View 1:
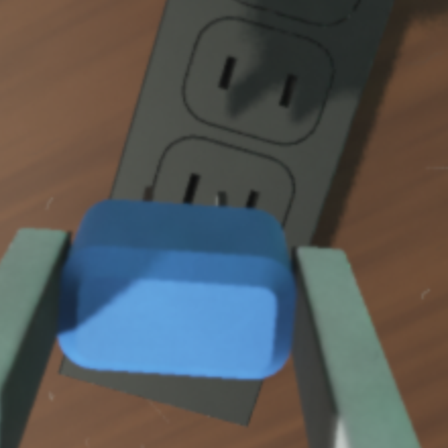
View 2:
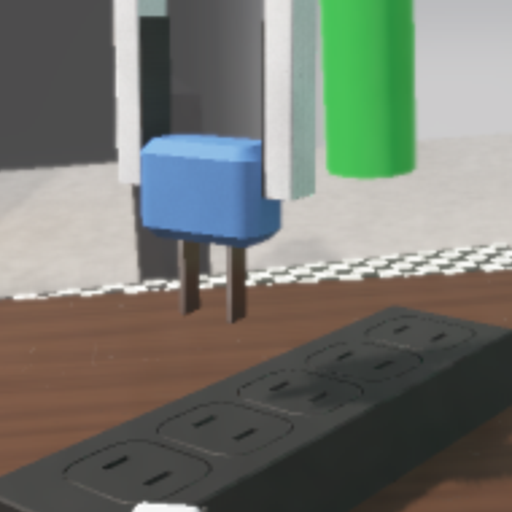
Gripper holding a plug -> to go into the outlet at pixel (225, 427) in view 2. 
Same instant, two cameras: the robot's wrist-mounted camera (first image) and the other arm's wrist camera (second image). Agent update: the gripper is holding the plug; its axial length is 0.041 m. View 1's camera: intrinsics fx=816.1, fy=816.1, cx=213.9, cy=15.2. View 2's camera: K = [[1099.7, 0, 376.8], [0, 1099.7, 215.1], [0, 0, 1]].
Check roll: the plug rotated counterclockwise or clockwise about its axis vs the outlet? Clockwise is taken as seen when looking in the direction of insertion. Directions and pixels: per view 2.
Counterclockwise
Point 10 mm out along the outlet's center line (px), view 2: (222, 386)
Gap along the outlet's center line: 23 mm
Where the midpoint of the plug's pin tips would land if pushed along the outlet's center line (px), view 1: (191, 158)
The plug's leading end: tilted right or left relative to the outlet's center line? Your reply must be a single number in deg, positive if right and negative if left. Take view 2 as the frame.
-2.8
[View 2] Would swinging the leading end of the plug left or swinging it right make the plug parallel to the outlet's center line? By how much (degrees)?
Right, 2.8°
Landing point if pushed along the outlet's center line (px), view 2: (218, 410)
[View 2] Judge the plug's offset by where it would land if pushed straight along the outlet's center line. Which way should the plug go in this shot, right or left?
It should go right.
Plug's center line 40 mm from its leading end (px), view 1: (176, 321)
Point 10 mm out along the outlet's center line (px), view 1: (220, 218)
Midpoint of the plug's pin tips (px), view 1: (184, 205)
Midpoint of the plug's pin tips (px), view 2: (213, 316)
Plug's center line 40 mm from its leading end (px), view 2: (211, 143)
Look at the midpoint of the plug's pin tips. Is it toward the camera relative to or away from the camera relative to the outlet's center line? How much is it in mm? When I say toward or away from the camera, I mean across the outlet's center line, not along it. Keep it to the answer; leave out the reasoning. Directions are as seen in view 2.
Away, 10 mm
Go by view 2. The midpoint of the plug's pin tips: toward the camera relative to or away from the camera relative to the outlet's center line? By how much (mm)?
Away, 10 mm
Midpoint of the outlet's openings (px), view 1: (221, 197)
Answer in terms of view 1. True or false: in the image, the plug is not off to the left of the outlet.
False
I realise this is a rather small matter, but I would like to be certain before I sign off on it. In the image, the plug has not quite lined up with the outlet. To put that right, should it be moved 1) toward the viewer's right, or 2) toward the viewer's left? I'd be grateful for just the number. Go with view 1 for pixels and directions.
1
